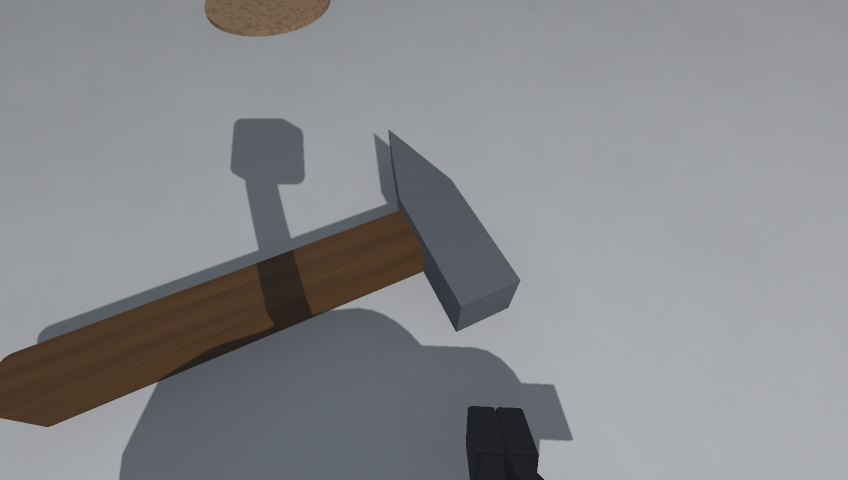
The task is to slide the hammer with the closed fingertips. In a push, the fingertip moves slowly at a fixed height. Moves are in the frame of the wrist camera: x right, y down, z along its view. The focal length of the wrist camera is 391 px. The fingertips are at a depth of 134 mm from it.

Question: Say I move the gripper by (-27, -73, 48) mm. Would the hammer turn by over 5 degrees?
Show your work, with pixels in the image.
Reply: The push goes from (493, 426) to (416, 221).
In the image, it goes mostly up.
The center of mass is at (424, 239).
The push's line passes through the center of mass.
Pushing up, through the center of mass, slides it with almost no turn.
Answer: No.

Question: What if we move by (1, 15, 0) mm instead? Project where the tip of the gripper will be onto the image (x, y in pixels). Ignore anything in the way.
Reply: (497, 469)

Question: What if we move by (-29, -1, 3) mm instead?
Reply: (410, 421)

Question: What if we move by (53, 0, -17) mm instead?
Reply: (679, 454)
